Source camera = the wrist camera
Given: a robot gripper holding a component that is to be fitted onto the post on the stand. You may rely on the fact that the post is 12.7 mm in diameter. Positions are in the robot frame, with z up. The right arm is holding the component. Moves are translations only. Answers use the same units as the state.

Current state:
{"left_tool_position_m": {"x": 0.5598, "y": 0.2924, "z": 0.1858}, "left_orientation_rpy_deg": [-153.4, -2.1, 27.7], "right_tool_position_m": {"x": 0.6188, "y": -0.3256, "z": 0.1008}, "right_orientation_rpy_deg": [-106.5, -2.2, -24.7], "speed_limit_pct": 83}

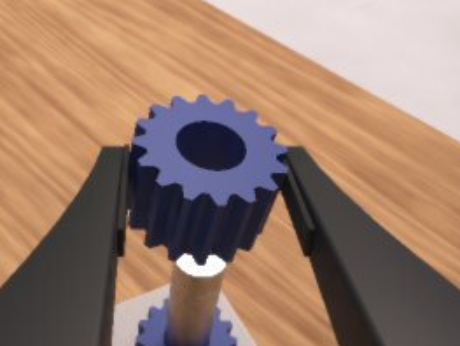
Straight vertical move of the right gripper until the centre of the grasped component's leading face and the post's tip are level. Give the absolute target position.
{"x": 0.6188, "y": -0.3256, "z": 0.0801}
